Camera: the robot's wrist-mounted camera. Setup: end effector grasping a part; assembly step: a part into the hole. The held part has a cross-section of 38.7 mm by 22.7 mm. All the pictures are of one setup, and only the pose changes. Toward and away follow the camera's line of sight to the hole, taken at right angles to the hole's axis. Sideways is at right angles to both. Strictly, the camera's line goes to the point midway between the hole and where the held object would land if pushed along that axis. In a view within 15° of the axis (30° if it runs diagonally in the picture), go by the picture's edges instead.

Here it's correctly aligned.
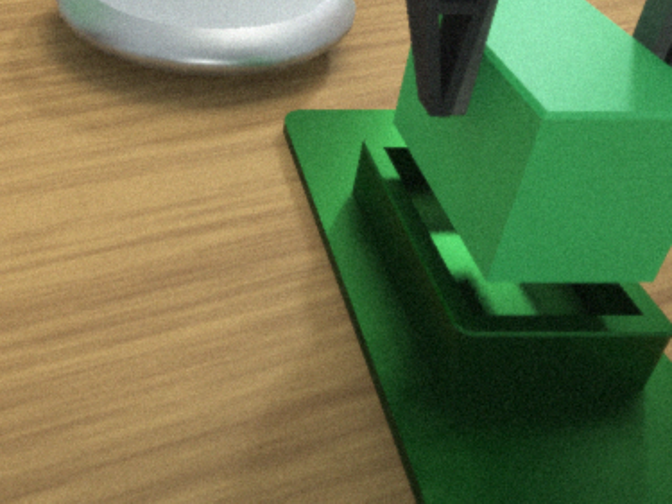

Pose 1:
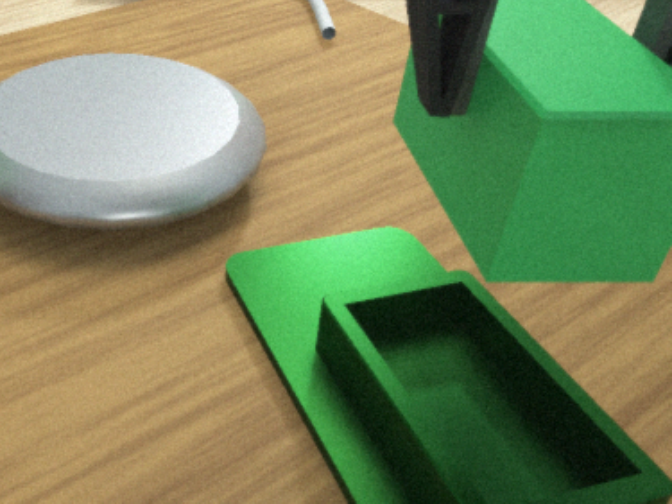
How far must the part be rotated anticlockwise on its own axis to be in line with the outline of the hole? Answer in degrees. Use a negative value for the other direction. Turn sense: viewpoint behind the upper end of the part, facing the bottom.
13
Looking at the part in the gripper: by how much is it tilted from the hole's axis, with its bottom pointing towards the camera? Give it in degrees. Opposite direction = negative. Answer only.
-2
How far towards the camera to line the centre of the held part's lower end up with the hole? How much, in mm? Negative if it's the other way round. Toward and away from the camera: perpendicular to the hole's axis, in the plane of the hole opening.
13
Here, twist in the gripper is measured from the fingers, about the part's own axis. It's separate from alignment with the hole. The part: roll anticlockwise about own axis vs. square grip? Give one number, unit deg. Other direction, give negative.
0
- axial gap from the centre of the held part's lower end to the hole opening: 26 mm

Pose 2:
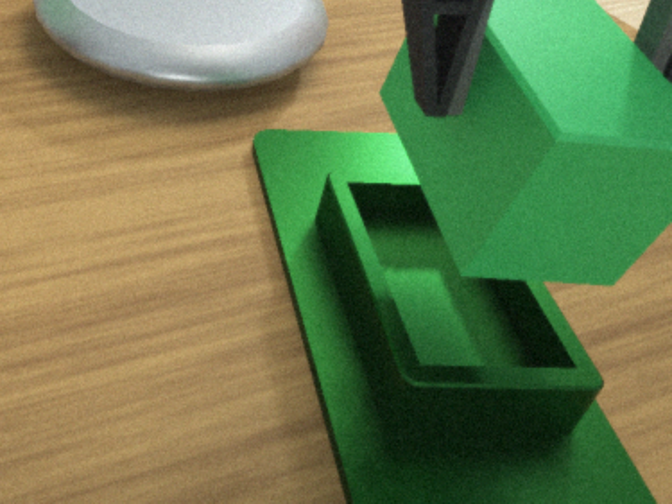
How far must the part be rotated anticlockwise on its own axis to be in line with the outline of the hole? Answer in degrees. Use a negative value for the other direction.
-1
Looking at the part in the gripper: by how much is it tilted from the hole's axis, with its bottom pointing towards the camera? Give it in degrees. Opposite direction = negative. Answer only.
-2
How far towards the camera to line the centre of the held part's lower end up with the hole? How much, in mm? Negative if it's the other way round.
3
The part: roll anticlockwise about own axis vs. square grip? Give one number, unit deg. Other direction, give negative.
1
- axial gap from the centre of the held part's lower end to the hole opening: 16 mm

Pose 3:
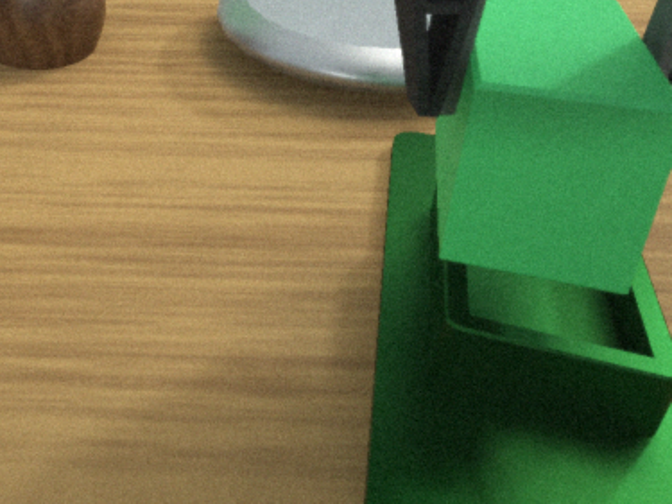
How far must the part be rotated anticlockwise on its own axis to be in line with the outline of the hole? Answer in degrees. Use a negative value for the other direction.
0
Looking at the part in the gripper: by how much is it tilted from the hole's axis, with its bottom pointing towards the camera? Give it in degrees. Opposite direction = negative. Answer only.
2
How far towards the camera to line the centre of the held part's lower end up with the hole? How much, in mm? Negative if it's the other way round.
-6
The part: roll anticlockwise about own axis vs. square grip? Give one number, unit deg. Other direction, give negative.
-20
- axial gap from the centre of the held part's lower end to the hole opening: 11 mm

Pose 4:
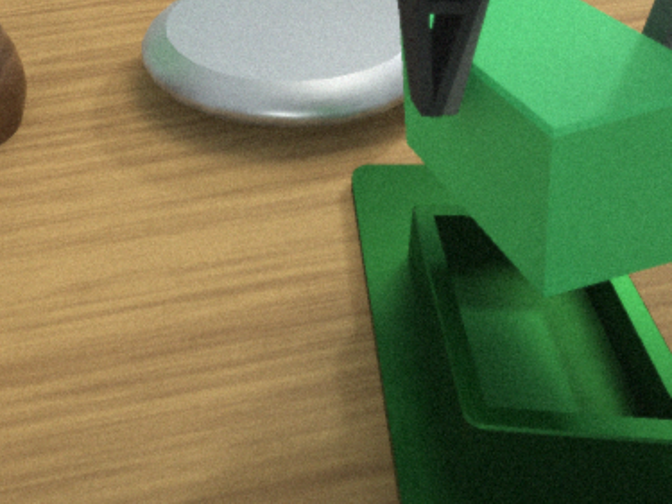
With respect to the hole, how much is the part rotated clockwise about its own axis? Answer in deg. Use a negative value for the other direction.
-18
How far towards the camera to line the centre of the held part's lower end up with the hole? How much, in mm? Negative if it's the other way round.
9
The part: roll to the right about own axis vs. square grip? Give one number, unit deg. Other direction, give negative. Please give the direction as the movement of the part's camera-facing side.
7
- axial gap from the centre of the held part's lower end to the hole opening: 14 mm

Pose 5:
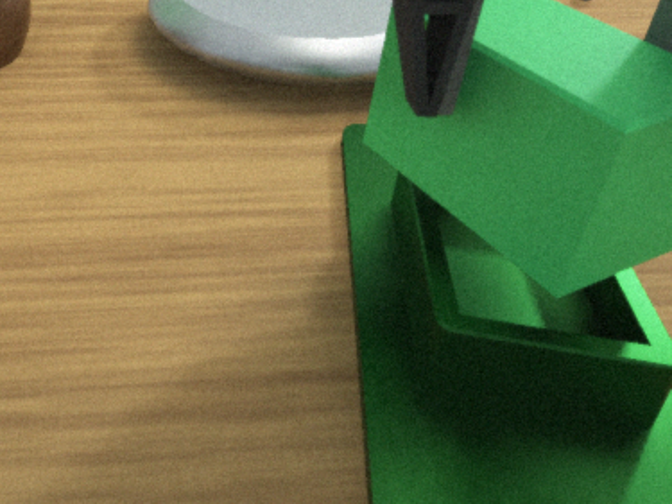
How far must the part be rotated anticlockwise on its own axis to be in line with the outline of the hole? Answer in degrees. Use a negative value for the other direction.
-36
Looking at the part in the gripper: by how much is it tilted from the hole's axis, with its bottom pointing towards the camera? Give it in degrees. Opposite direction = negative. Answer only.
-3
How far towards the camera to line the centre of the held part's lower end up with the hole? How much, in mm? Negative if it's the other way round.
1
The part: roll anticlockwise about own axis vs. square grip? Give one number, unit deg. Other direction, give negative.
23
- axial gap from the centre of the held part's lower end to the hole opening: 6 mm

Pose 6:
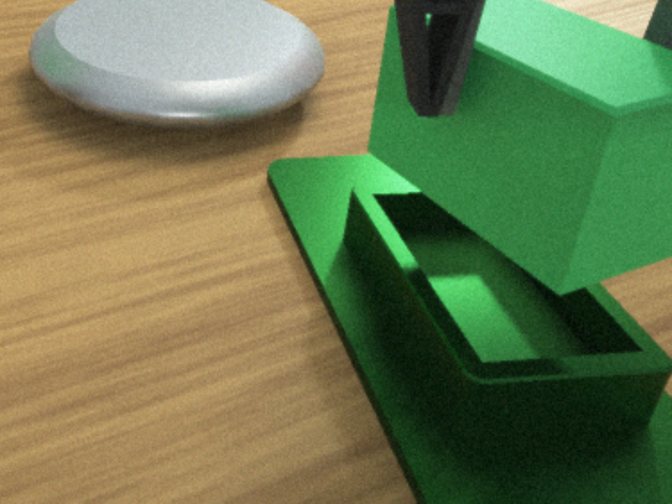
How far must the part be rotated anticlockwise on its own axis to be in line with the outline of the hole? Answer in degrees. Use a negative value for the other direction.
-16
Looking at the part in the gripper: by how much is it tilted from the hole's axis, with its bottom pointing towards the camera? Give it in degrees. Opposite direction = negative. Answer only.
1
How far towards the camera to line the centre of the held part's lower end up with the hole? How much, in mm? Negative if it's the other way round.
0
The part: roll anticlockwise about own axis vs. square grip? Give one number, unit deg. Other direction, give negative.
21
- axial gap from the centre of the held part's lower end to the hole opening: 12 mm

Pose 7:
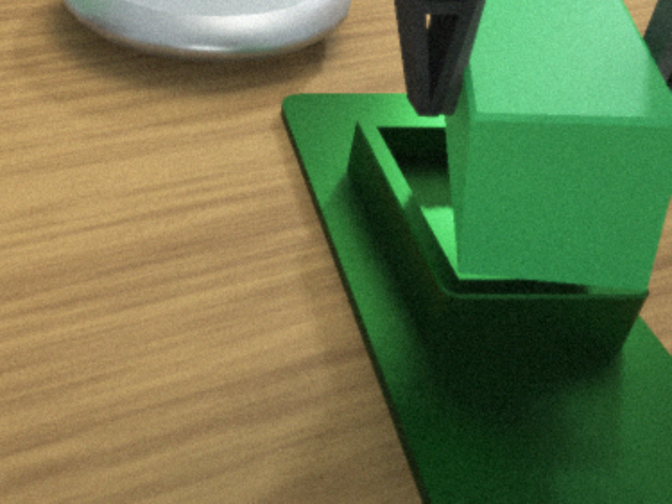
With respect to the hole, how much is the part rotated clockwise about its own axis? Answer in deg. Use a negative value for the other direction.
18
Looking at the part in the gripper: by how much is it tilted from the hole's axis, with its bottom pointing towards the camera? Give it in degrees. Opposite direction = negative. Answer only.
-6
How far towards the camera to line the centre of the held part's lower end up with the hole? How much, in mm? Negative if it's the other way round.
-4
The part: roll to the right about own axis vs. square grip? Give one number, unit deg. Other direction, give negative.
-18
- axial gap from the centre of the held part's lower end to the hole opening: 6 mm
